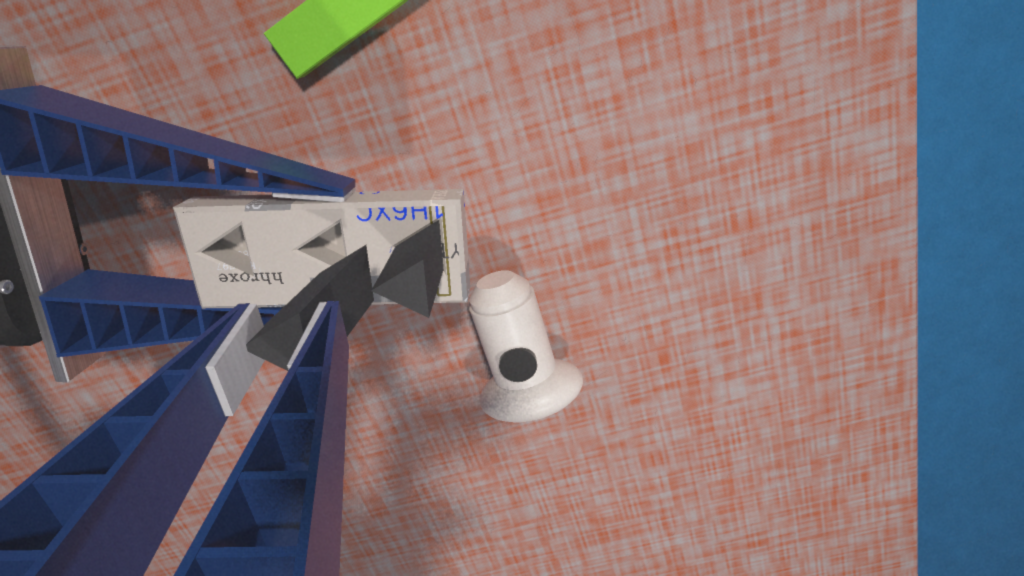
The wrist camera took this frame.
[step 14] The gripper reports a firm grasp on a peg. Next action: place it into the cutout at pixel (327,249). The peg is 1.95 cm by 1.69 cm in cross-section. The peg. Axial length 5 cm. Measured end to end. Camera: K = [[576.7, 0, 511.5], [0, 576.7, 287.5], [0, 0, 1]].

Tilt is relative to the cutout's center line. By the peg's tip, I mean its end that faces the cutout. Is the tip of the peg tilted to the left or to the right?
The tip is tilted to the right.
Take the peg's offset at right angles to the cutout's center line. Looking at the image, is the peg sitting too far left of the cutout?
No
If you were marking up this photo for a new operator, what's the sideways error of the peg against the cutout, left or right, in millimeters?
Right, 15.9 mm
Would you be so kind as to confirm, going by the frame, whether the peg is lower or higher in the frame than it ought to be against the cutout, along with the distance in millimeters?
Higher, 1.5 mm
